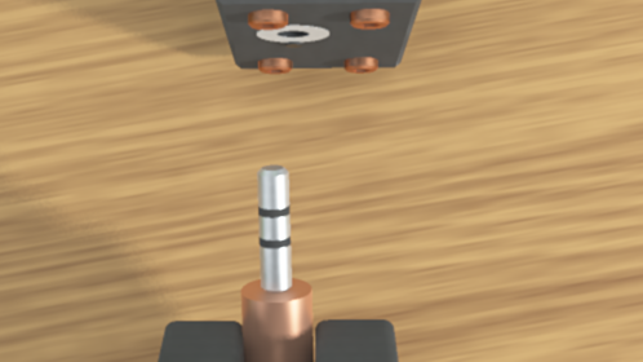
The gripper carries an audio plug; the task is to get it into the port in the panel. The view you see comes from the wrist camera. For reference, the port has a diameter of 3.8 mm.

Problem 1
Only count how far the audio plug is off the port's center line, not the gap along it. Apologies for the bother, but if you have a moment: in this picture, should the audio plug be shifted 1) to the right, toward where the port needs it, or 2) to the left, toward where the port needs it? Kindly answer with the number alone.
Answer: 1
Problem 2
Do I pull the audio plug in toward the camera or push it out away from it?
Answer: Push it out away from the camera, 2.3 mm.
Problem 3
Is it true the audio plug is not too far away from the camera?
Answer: Yes
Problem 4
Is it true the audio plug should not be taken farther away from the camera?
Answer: No
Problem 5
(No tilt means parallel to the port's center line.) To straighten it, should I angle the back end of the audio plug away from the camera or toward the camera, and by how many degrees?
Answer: Toward the camera, 22 degrees
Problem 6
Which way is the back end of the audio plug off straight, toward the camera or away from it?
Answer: Away from the camera, by 22°.
